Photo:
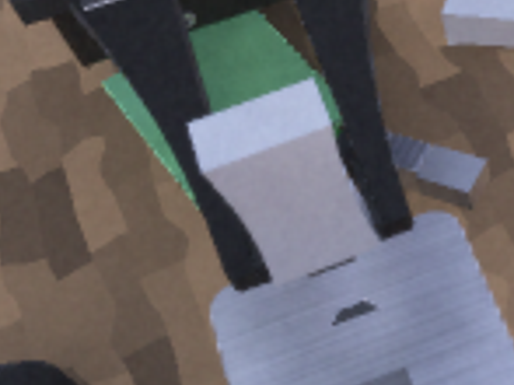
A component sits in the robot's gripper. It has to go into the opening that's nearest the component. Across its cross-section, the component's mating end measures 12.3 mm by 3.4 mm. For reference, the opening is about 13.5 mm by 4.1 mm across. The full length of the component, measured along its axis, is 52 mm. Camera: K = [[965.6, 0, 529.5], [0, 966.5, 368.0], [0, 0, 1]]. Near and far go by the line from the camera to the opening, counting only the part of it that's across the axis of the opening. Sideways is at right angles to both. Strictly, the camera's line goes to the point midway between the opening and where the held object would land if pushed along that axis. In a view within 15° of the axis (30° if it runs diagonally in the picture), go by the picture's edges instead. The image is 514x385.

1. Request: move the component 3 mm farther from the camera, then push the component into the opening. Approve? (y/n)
Yes. It's already straight, so go ahead.

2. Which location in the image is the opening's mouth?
[353, 311]

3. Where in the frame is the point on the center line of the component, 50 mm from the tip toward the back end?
[261, 129]

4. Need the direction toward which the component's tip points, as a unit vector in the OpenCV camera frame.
[0.10, 0.44, 0.89]

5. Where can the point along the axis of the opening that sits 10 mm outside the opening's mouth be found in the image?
[344, 291]

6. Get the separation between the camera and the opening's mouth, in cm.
26.6 cm

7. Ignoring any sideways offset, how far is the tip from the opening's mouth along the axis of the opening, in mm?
26 mm

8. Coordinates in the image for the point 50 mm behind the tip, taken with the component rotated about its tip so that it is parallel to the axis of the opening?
[265, 122]

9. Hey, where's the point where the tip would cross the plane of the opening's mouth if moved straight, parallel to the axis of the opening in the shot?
[357, 319]
